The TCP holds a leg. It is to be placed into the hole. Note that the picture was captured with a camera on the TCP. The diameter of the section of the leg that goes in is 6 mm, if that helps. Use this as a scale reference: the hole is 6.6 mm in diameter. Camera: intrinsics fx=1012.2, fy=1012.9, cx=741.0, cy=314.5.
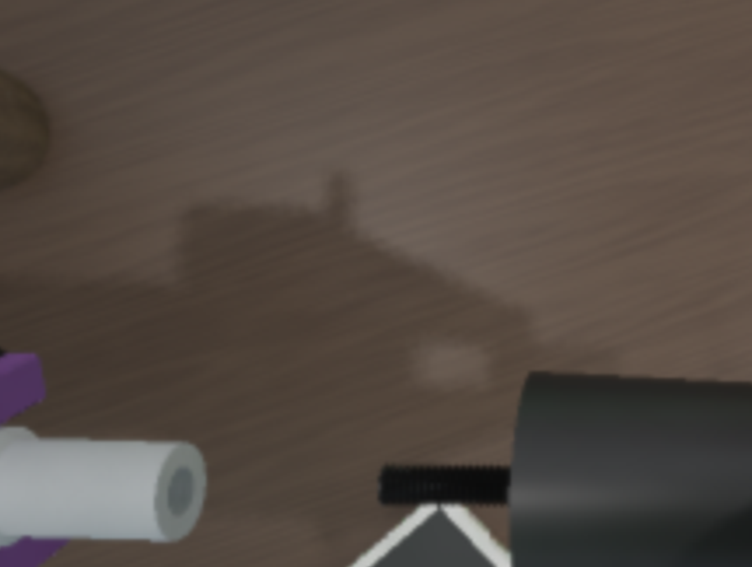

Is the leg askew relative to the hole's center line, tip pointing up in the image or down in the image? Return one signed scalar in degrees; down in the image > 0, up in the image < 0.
1

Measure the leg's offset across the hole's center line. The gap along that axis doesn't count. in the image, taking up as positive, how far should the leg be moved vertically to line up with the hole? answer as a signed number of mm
-2 mm

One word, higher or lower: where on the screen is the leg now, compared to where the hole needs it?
higher

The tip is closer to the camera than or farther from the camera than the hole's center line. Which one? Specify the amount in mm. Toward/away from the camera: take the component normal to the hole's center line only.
4 mm farther

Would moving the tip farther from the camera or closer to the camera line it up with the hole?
Closer

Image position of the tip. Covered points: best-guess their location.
(383, 484)

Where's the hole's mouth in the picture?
(181, 491)

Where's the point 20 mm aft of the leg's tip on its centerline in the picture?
(529, 486)

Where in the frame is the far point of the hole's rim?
(193, 491)

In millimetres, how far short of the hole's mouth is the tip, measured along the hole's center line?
25 mm

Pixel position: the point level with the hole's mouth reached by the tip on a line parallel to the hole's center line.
(199, 479)

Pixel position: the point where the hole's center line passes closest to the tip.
(371, 497)
